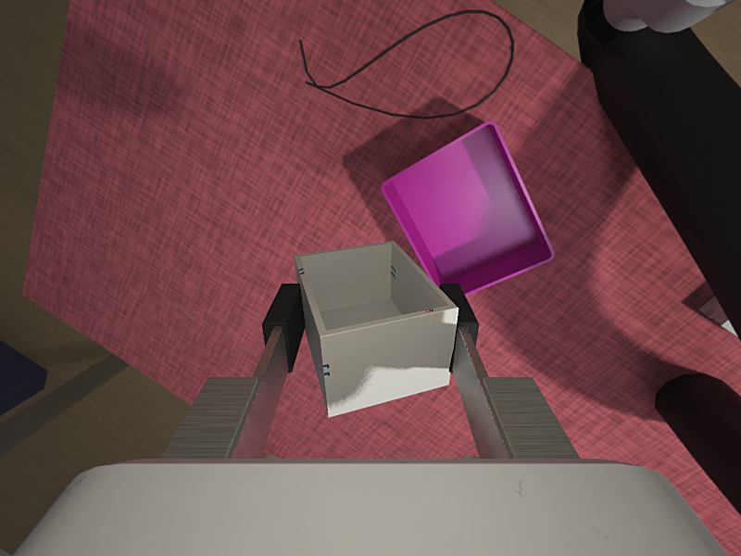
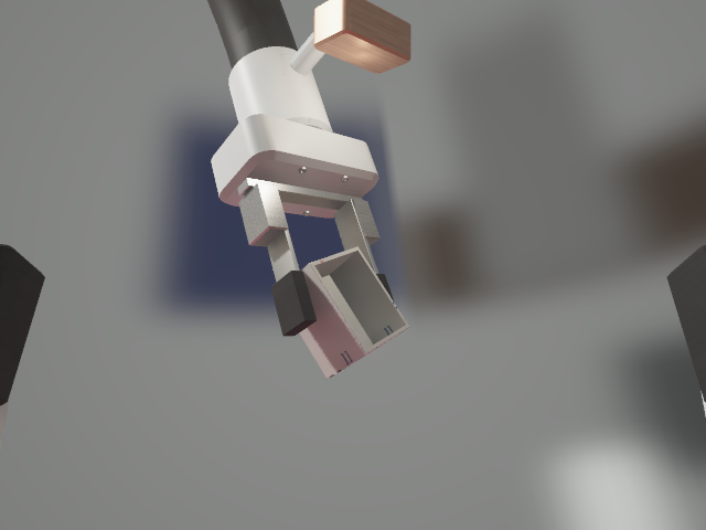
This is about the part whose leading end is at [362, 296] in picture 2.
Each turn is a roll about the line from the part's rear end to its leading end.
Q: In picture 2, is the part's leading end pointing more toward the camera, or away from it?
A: toward
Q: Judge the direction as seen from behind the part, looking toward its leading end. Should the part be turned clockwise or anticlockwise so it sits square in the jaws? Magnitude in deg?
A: anticlockwise, 18.1°
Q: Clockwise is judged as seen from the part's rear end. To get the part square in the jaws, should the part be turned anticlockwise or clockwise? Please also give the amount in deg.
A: anticlockwise, 18.1°
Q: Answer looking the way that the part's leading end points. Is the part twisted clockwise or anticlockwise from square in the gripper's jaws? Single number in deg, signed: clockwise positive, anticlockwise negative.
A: +18.1
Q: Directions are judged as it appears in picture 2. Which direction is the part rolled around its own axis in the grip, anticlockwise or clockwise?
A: anticlockwise
